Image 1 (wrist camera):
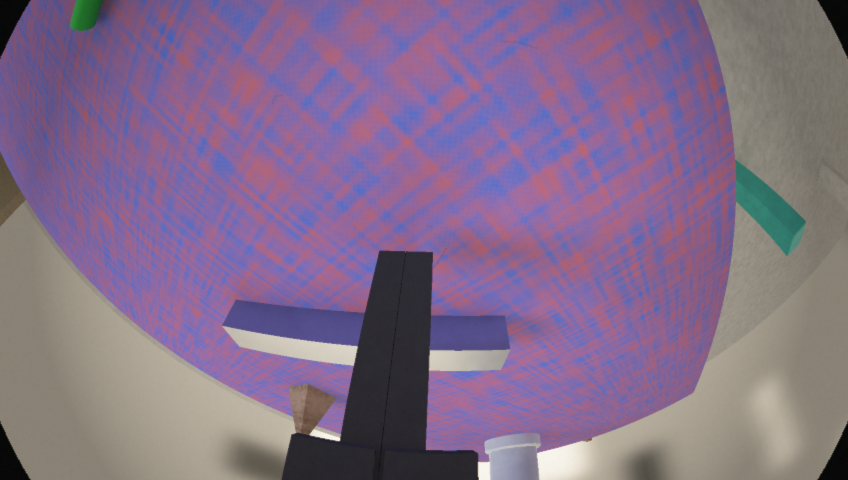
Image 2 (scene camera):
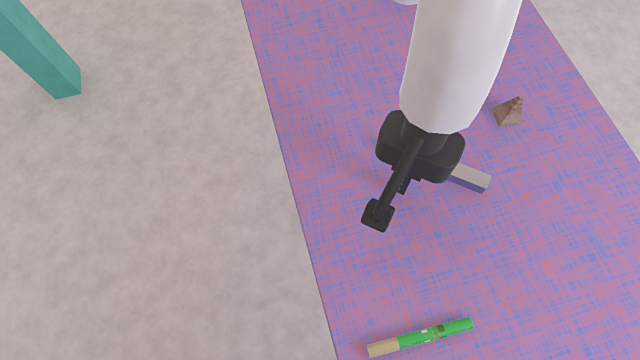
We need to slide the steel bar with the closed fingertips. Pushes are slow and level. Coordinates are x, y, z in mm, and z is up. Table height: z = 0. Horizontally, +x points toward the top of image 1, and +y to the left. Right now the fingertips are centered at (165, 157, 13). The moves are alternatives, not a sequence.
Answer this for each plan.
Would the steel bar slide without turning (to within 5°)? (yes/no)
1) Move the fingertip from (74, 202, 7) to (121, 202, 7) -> no
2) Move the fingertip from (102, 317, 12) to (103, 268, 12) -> yes
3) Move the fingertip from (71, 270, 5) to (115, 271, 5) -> no
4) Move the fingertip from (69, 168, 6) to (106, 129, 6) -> no
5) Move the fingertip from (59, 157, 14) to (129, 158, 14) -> no
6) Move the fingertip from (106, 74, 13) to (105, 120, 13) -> yes
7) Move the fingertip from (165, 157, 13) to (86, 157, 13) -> no
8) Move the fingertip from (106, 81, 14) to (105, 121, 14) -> yes
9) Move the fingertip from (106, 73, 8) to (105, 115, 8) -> yes
